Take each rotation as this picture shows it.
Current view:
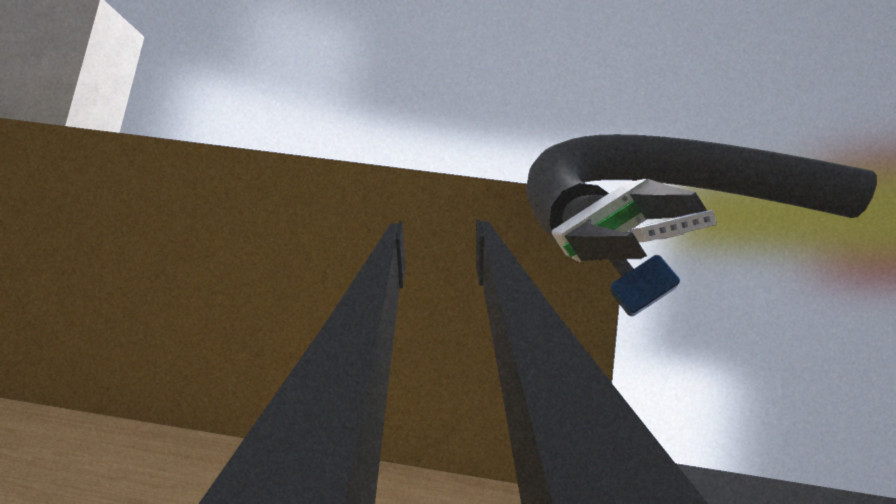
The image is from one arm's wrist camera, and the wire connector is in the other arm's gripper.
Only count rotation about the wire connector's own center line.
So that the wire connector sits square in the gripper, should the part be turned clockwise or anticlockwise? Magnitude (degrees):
19.3° anticlockwise
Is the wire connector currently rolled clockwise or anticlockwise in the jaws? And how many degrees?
19.3° clockwise
